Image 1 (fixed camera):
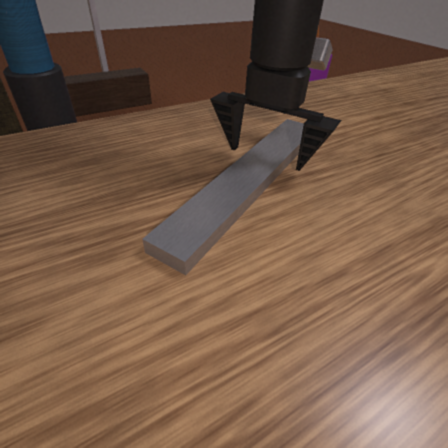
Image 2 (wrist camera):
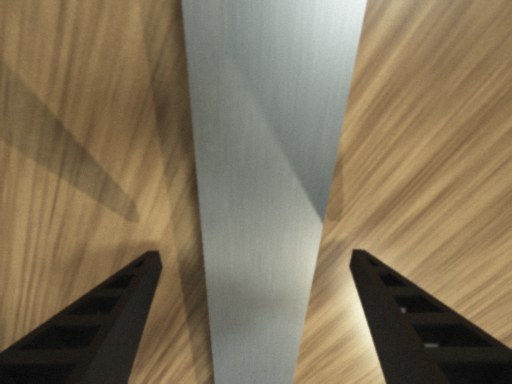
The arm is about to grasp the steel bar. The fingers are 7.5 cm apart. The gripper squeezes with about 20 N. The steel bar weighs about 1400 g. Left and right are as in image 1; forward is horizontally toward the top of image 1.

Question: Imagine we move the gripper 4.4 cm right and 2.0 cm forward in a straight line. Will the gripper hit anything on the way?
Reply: Yes
